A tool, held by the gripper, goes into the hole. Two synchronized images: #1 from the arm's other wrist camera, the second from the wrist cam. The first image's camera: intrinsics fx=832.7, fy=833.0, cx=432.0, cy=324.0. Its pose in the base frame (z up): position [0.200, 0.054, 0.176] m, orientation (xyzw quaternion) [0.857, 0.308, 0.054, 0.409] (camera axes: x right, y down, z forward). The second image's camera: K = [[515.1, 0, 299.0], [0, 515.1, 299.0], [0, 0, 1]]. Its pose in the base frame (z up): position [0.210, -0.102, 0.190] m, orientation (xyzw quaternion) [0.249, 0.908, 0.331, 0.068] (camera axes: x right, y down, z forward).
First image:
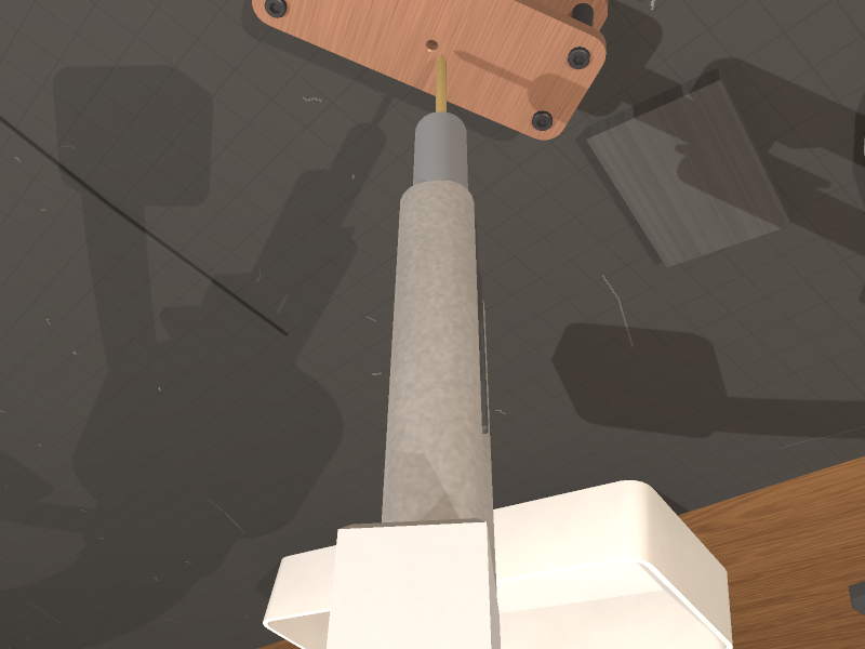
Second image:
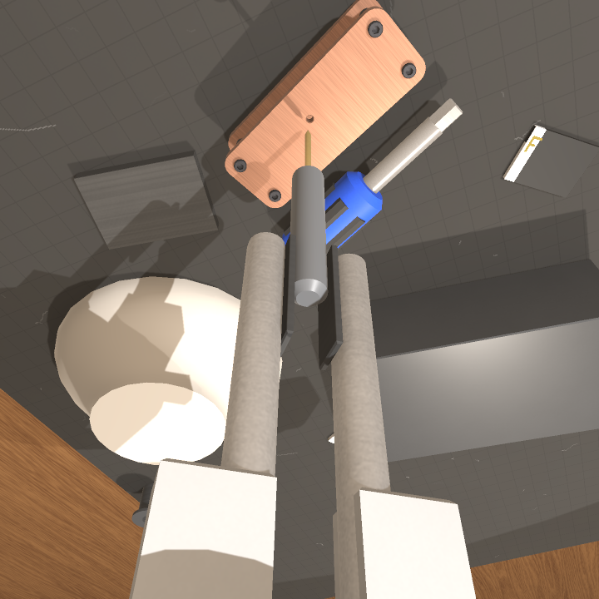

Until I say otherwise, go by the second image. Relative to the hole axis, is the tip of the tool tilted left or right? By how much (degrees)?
Right, 4°
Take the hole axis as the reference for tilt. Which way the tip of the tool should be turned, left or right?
It should be turned to the left.
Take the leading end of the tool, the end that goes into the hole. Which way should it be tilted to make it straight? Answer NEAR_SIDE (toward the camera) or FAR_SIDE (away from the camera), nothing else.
FAR_SIDE
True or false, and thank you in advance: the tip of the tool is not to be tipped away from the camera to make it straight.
False
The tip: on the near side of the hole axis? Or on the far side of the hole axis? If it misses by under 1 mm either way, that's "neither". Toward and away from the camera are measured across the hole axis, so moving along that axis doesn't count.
Far side
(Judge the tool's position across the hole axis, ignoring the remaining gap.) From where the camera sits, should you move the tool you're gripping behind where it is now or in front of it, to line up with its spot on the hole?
In front
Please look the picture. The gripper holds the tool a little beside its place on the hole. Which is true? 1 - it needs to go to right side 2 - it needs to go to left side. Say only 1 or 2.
1
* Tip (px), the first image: [441, 54]
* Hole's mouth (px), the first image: [432, 45]
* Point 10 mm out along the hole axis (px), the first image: [424, 70]
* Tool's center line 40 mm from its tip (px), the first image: [440, 167]
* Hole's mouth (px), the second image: [309, 119]
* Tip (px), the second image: [307, 130]
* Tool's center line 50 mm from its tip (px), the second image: [308, 221]
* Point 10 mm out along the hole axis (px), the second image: [311, 129]
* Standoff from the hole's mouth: 4 mm
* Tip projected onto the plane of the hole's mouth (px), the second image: [307, 126]
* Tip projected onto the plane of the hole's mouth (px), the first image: [444, 45]
